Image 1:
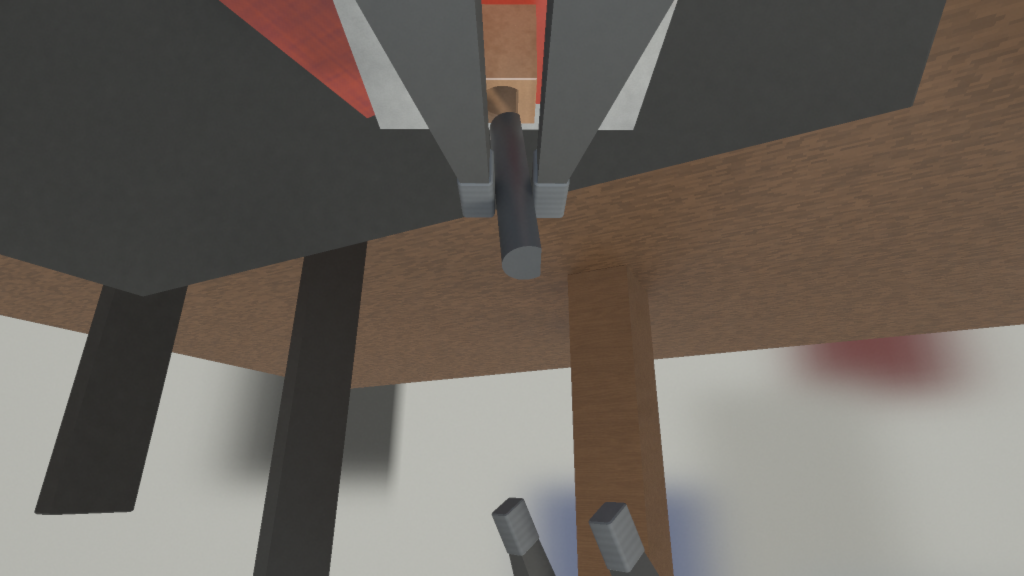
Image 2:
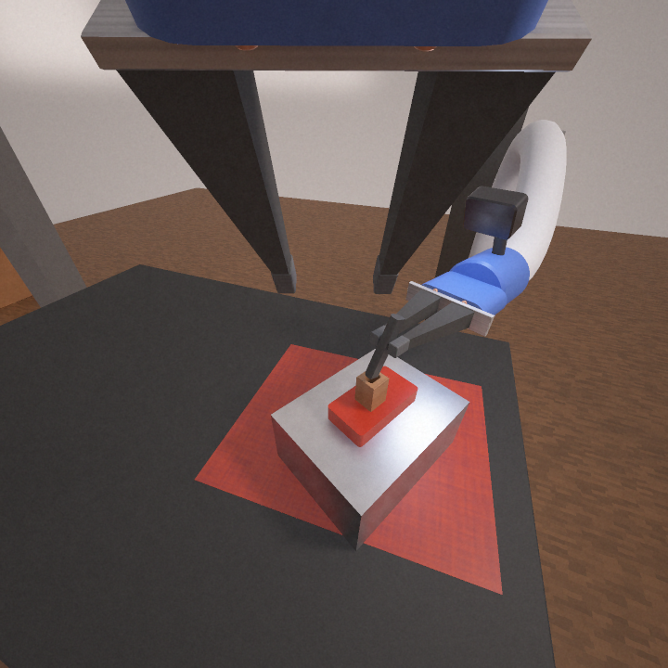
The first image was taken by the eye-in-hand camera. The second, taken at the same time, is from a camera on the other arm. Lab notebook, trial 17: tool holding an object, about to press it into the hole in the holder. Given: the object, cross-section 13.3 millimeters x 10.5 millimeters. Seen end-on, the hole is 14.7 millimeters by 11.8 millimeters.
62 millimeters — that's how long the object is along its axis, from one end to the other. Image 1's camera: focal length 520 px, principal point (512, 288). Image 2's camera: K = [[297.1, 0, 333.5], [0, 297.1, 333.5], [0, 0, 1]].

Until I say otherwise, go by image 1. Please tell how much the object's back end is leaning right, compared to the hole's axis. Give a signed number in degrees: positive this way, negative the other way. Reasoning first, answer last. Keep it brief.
Tip at (508, 129)
50 mm back along its center line: (522, 231)
If it were straight, that would be at (507, 262)
The difference has a component of 13.5 px right
At about 3.37 px/mm, that's 13.5 / 3.37 = 4.0 mm
Its back end leans asin(4.0 / 50) = 5° that way, so its tip points left
So: +5
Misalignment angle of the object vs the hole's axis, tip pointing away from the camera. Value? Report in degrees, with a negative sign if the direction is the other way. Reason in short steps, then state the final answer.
If it were straight, the object would be seen about 52° from end-on
It's seen about 34° from end-on
Its back end leans 52 - 34 = 18° closer to the camera, so its tip points farther from the camera
So: +18
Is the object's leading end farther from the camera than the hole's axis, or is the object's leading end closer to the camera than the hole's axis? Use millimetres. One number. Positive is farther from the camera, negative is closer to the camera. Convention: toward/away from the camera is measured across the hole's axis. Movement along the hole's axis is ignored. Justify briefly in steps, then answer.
Image 1: tip at (508, 129), hole at (502, 102)
Image 2: tip at (371, 375), hole at (372, 377)
Let g be the gap along the axis, d the offset away from image 1's camera, and s the offset to the right in image 1
s ≈ 2.1 mm
In image 1 it looks 8.5 mm out along the axis: 0.76 g + 0.65 d = 8.5
In image 2 it looks 1.5 mm out along the axis: 0.72 g - 0.55 d - 0.43 s = 1.5
Solving: g = 7.0 mm, d = 4.8 mm
So: +4.8
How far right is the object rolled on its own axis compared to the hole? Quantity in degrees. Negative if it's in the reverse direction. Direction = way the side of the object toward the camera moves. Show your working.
Across its tip, its midline runs from (493, 130) to (523, 128)
Matched to the hole, that would run from (493, 130) to (523, 128)
So it's rolled about 0°
So: 0
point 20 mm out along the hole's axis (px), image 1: (502, 152)
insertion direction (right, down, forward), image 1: [0.01, -0.94, 0.35]
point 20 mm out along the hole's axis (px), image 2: (374, 361)
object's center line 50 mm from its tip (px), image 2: (392, 330)
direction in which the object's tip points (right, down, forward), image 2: [-0.31, 0.85, 0.44]
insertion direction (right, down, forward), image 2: [-0.01, 0.80, 0.60]
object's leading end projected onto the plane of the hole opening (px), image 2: (370, 381)
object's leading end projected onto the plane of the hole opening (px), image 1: (508, 112)
